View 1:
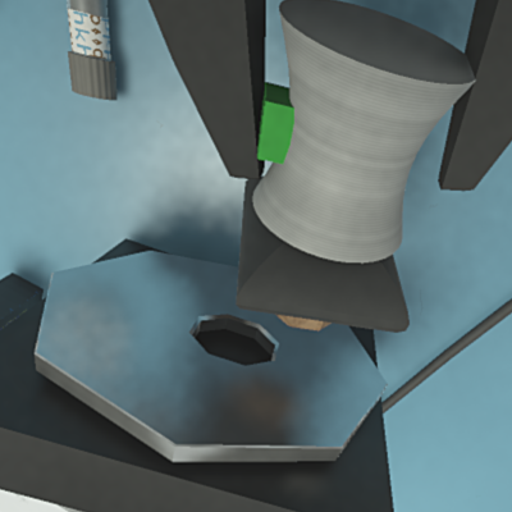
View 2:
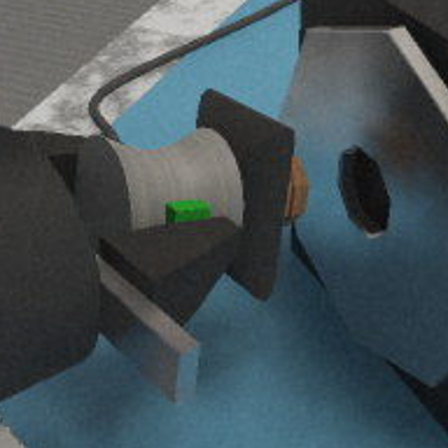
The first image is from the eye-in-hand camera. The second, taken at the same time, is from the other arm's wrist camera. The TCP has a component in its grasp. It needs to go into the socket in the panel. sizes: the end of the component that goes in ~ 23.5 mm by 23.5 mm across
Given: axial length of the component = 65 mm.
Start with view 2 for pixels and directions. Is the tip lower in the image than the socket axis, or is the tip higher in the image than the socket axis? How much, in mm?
Higher, 8.9 mm

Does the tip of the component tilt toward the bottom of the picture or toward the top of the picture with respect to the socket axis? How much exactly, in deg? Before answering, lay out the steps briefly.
Tip at (286, 186)
50 mm back along its center line: (148, 201)
If it were straight, that would be at (142, 230)
The difference has a component of 24.5 px toward the top of the picture
At about 3.35 px/mm, that's 24.5 / 3.35 = 7.3 mm
Its rear end leans asin(7.3 / 50) = 8° that way, so its tip points toward the bottom of the picture
=> Down, 8°

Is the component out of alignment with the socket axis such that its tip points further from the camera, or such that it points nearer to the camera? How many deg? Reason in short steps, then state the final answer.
If it were straight, the component would be seen about 66° from end-on
It's seen about 55° from end-on
Its rear end leans 66 - 55 = 11° nearer to the camera, so its tip points further from the camera
=> Further, 11°

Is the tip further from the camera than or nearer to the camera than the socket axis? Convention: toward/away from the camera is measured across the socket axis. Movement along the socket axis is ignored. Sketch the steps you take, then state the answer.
View 2: tip at (286, 186), socket at (362, 192)
View 1: tip at (302, 304), socket at (236, 338)
Let g be the gap along the axis, d the offset away from view 2's camera, and s the offset downward in view 2
s ≈ -8.9 mm
In view 2 it looks 22.6 mm out along the axis: 0.88 g + 0.48 d + 0.01 s = 22.6
In view 1 it looks 17.9 mm across the axis (right is positive): 0.8 d - 0.6 s = 17.9
Solving: g = 17.2 mm, d = 15.7 mm
=> Further
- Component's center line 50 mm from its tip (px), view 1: (355, 126)
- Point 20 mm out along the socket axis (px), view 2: (307, 209)
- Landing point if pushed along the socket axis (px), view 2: (332, 172)
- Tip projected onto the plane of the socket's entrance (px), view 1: (286, 349)
